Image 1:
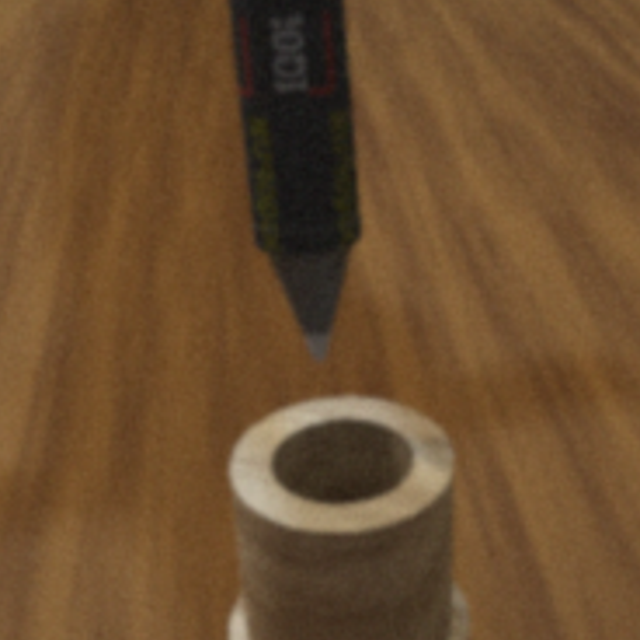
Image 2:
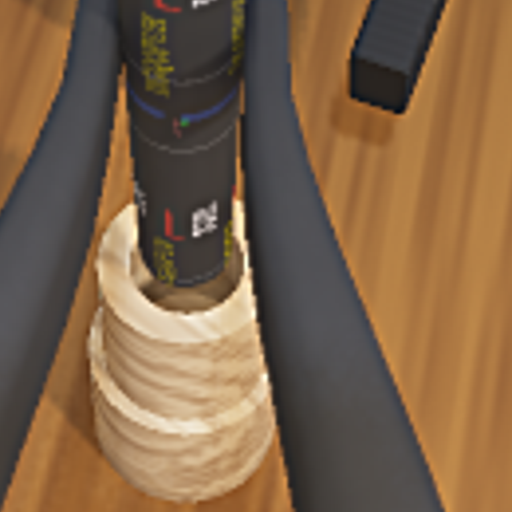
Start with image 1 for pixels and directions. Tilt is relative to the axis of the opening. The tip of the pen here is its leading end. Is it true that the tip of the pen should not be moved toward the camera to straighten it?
Yes

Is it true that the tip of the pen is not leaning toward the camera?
No

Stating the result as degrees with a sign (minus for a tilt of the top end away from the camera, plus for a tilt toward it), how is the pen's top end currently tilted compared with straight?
-9°

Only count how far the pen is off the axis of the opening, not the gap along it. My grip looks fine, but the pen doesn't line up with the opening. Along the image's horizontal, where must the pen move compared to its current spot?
To the right of it.

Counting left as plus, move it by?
-2 mm

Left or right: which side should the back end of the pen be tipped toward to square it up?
Right

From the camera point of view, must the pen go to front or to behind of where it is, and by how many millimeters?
To front, 7 mm

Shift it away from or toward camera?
Toward
